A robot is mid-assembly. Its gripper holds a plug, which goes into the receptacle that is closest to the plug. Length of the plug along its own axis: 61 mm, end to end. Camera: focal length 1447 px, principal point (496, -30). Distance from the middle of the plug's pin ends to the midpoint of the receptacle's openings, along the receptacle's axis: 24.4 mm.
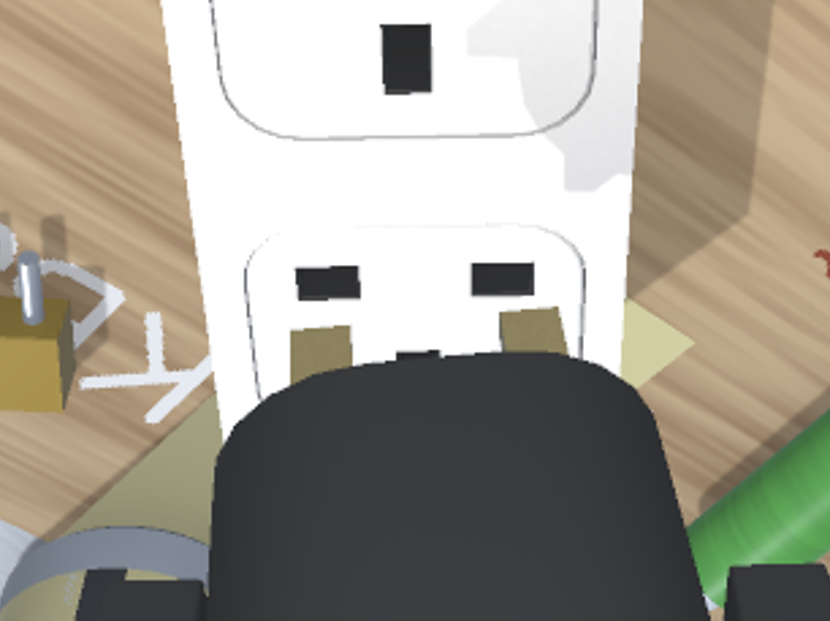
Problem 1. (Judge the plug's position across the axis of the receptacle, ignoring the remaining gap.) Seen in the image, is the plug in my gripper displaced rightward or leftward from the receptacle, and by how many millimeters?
Rightward, 1.3 mm
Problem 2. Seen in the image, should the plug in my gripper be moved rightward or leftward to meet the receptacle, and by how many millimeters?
Leftward, 1.3 mm
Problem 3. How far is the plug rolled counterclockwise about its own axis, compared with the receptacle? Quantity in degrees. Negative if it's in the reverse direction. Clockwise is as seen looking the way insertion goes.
0
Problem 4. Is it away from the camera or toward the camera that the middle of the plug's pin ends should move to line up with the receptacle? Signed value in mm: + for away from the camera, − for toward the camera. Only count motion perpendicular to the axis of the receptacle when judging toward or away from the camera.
+16.3
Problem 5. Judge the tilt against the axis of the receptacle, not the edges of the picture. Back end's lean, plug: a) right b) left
a
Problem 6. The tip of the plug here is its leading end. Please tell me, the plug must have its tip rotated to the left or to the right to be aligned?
To the right.
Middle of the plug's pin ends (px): (427, 392)
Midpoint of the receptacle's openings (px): (417, 336)
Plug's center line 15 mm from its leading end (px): (439, 504)
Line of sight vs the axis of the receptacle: 45 degrees
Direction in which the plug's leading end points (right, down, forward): [-0.12, -0.51, 0.85]
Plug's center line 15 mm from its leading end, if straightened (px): (426, 506)
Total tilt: 5 degrees
